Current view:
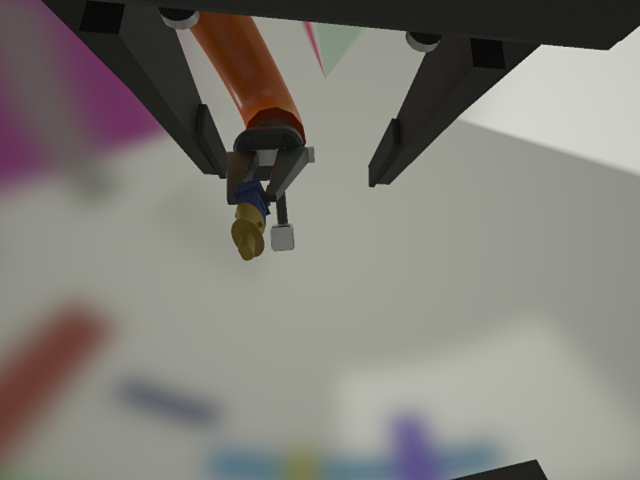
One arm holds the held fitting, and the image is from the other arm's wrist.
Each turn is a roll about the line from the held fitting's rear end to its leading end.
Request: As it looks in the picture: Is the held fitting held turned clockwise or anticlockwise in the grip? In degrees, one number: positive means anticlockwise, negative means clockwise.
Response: 16
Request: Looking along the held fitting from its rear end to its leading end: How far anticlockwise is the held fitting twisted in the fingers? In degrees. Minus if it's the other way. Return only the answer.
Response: -16
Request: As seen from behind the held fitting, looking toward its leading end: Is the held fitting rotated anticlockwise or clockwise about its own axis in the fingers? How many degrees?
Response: 16° clockwise
